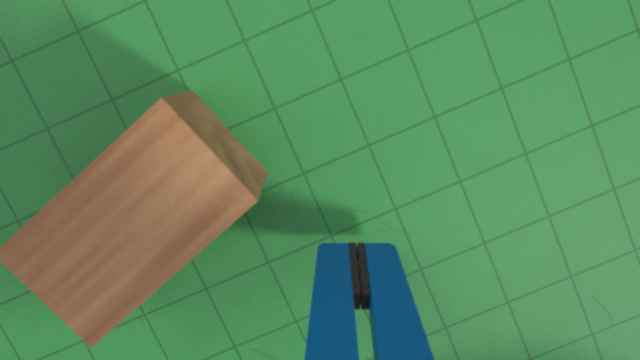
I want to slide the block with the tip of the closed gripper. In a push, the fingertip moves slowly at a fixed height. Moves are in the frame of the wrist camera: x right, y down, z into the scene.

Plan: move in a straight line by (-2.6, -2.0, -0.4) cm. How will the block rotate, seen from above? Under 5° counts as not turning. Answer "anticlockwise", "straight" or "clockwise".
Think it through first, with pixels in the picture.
The push goes from (355, 249) to (222, 152).
In the picture, it goes mostly left.
The center of mass is at (146, 208). Projected to the push's height, it's at (154, 200).
The push's line passes above the center of mass.
Pushing left, above the center of mass, turns it counterclockwise.
Answer: anticlockwise

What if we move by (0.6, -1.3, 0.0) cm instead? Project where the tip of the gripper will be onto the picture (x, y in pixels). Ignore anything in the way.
(386, 184)

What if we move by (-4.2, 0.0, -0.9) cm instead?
(134, 255)

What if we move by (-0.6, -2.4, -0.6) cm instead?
(329, 130)
